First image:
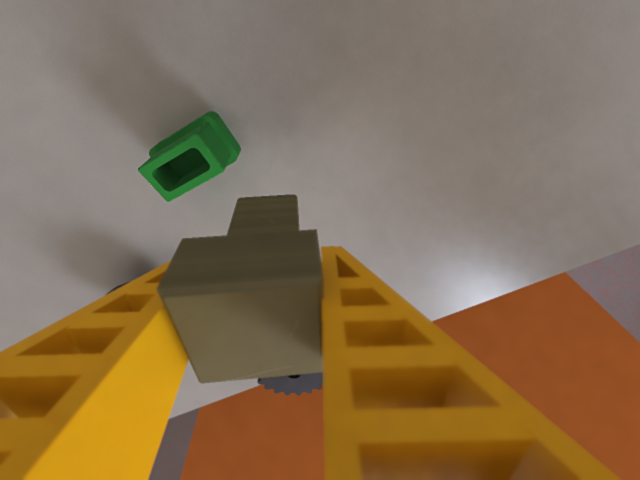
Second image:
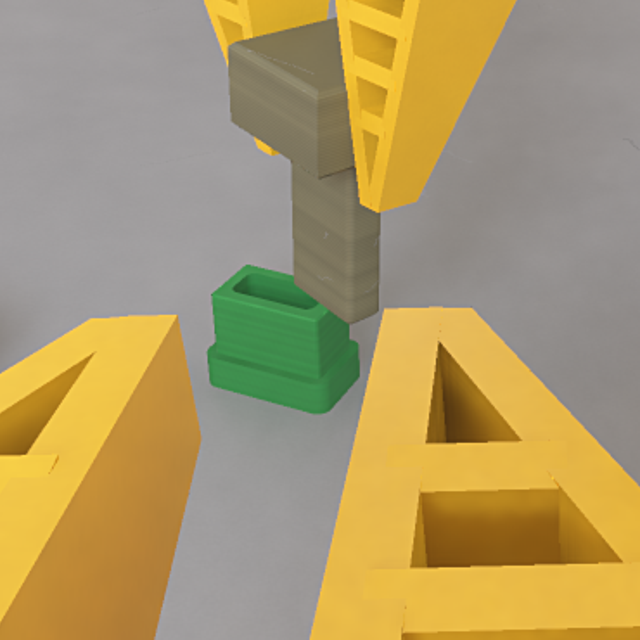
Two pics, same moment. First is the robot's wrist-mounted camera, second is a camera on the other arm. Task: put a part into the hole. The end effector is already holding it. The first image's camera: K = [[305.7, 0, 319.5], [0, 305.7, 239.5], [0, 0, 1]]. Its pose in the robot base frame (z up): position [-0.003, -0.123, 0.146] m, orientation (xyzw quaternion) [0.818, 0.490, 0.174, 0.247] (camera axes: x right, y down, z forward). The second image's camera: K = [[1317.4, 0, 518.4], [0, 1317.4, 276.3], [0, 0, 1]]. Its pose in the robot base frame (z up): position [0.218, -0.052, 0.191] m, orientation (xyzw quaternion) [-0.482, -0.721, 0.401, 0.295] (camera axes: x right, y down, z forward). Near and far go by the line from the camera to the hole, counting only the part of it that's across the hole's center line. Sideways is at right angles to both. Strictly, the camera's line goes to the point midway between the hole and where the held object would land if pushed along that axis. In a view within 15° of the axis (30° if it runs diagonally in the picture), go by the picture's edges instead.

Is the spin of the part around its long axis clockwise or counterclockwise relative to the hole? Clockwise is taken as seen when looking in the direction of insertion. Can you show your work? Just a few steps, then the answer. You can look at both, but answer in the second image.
Across its leading end, its midline runs from (324, 305) to (347, 296)
Matched to the hole, that would run from (328, 307) to (342, 294)
So it's rolled about 26° clockwise
Answer: clockwise

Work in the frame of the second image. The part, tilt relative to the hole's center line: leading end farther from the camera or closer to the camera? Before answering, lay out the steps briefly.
If it were straight, the part would be seen about 59° from end-on
It's seen about 57° from end-on
Its back end leans 59 - 57 = 2° closer to the camera, so its leading end points farther from the camera
Answer: farther

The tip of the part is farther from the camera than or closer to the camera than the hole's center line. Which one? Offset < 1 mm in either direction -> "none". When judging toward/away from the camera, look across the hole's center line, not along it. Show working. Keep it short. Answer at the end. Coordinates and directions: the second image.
The second image: leading end at (335, 300), hole at (280, 291)
The first image: leading end at (268, 205), hole at (180, 170)
Let g be the gap along the axis, d the offset away from the second image's camera, and s the offset to the right in the second image
s ≈ 10.8 mm
In the second image it looks -2.5 mm out along the axis: 0.86 g + 0.51 d - 0.01 s = -2.5
In the first image it looks 24.9 mm across the axis (right is positive): -0.97 d - 0.26 s = 24.9
Solving: g = 14.2 mm, d = -28.6 mm
Answer: closer

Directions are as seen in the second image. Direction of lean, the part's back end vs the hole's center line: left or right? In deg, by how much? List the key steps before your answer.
Leading end at (335, 300)
50 mm back along its center line: (335, 50)
If it were straight, that would be at (326, 47)
The difference has a component of 8.1 px right
At about 6.01 px/mm, that's 8.1 / 6.01 = 1.3 mm
Its back end leans asin(1.3 / 50) = 1° that way, so its leading end points left
Answer: 1° right

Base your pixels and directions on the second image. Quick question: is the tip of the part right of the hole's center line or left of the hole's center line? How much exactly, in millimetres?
10.8 mm right

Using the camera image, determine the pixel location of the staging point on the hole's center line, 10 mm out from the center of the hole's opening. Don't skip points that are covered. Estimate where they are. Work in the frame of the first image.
(170, 183)

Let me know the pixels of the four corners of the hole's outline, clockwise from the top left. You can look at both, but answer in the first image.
(149, 172), (195, 145), (212, 168), (167, 193)

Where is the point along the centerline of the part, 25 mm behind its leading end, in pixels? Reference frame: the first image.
(262, 253)

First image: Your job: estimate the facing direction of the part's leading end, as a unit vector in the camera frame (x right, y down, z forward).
[-0.08, -0.57, 0.82]

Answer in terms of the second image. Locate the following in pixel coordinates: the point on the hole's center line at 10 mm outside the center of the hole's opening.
(277, 249)

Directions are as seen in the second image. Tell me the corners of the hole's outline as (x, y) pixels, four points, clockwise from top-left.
(228, 290), (250, 271), (330, 291), (310, 311)

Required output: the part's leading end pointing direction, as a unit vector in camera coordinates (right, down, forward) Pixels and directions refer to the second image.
[-0.07, 0.85, 0.53]

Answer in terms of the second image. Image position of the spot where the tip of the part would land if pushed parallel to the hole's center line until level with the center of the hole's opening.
(338, 364)

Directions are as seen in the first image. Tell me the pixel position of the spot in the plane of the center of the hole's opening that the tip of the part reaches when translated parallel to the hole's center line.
(272, 185)

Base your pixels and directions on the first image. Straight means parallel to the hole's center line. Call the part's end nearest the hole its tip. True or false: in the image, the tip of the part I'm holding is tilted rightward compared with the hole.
False

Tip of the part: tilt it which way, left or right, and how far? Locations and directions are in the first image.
2° to the right

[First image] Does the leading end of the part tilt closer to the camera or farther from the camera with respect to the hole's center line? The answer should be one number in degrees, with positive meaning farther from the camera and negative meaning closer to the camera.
2
